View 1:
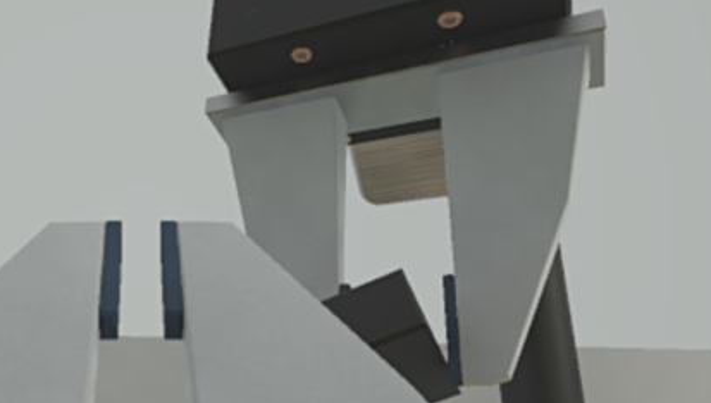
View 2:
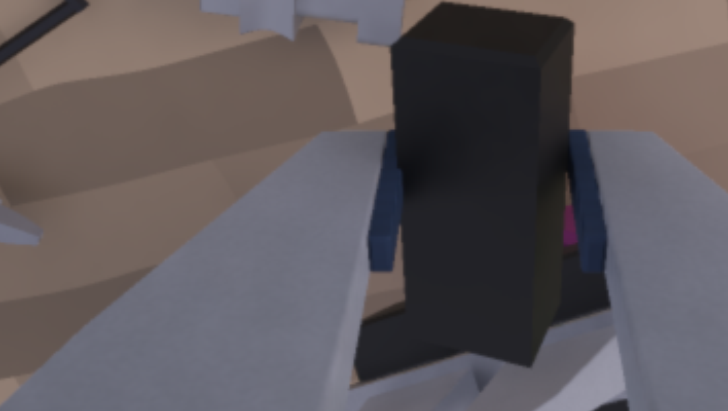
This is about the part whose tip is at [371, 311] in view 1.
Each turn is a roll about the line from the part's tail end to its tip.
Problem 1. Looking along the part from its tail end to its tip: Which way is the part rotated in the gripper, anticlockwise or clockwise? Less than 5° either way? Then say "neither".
Clockwise
